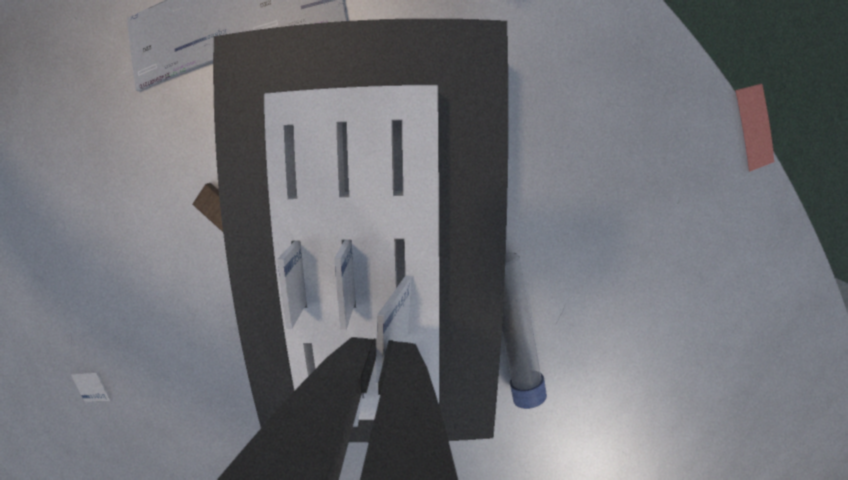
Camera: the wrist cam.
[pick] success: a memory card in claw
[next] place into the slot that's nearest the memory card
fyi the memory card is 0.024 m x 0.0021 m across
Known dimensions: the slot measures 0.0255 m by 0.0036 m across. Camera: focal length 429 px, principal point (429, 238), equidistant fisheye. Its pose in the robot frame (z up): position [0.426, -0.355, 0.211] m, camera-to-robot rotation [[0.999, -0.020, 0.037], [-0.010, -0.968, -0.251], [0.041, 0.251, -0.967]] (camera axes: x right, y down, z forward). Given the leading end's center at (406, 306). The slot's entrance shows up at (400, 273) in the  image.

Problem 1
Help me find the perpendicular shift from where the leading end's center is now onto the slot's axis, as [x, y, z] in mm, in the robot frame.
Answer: [-1.9, 12.3, 0.0]

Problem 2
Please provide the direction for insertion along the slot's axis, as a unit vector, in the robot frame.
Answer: [0.00, 0.00, -1.00]

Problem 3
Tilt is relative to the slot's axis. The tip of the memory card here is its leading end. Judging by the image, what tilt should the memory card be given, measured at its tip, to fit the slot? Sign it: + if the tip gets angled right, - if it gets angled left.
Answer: -14°

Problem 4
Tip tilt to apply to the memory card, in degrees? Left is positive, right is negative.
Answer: +14°

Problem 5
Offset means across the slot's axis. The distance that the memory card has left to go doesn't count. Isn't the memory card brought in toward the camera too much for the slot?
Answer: No

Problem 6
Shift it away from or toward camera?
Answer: Toward

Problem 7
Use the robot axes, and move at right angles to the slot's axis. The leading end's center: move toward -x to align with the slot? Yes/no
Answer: Yes

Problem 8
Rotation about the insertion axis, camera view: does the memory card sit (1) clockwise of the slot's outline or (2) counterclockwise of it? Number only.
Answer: 1

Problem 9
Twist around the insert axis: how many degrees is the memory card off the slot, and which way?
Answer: 5°, clockwise

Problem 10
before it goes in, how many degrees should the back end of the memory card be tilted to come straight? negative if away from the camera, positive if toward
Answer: +2°

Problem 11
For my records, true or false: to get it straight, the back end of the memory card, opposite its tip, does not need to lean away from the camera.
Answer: True

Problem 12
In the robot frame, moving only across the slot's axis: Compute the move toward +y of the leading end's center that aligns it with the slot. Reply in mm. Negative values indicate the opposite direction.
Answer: 12.3
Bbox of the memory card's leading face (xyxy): [402, 275, 411, 336]
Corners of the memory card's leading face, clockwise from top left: (405, 275), (411, 276), (407, 336), (402, 335)
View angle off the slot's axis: 19°
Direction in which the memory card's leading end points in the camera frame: [0.20, -0.27, 0.94]
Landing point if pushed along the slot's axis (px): (406, 305)
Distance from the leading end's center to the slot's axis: 12.4 mm
